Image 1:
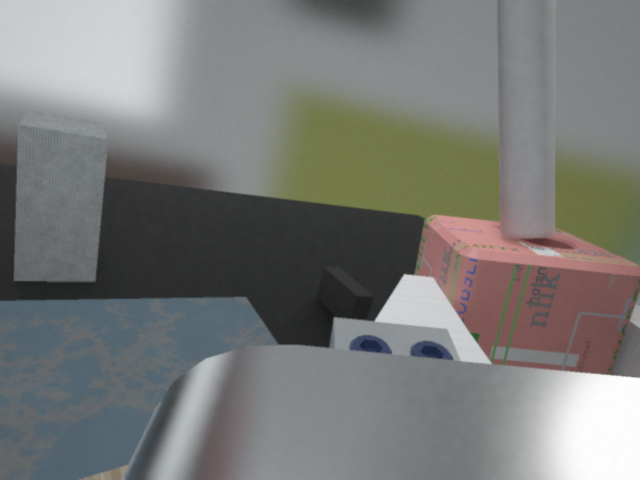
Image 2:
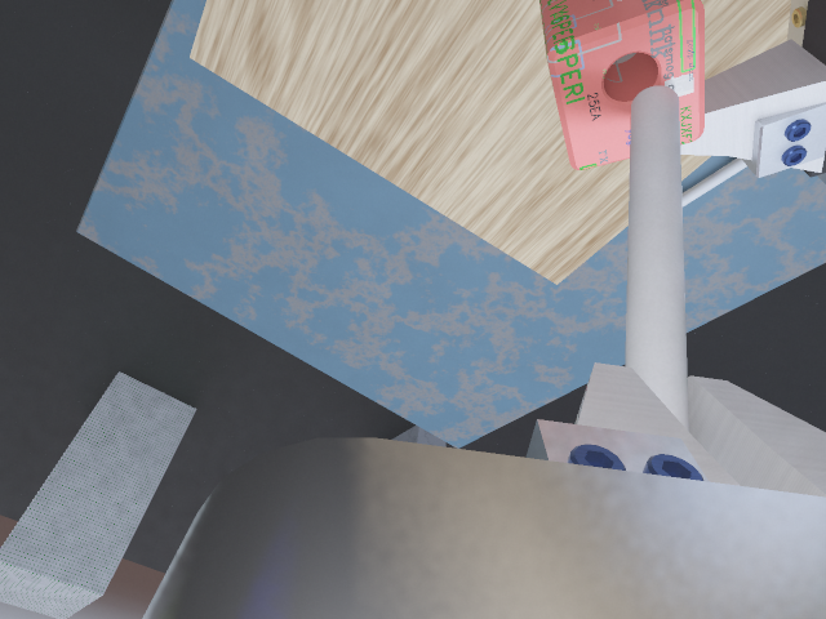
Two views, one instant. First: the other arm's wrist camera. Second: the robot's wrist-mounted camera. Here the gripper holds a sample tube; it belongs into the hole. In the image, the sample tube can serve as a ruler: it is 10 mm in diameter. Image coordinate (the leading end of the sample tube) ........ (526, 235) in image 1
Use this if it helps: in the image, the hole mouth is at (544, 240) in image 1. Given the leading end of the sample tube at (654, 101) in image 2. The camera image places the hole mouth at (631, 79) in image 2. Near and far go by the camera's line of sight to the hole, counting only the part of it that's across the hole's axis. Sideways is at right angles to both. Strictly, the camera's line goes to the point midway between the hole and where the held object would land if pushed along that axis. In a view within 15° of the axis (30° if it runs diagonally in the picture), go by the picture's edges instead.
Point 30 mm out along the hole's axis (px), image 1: (584, 93)
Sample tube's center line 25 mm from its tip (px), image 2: (654, 187)
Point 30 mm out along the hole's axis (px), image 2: (656, 160)
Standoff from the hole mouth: 1.4 mm
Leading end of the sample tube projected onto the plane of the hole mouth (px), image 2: (653, 98)
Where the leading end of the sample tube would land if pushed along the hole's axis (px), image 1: (525, 242)

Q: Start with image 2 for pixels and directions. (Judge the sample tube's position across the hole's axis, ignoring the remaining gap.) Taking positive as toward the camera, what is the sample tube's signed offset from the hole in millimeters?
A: -7.1 mm

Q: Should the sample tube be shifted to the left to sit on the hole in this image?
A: Yes

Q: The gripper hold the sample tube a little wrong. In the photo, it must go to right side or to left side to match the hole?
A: Left side

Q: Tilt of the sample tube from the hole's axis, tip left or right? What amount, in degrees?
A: 12° right

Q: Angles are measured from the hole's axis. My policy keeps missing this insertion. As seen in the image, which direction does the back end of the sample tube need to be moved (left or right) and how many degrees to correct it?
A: Right, 12 degrees

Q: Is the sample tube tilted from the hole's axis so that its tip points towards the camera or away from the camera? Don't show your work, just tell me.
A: Towards

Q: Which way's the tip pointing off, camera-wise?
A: Toward the camera.

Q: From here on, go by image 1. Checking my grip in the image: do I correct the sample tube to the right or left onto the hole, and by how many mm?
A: Right, 3.4 mm

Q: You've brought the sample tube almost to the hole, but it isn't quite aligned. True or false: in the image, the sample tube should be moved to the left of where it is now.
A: False
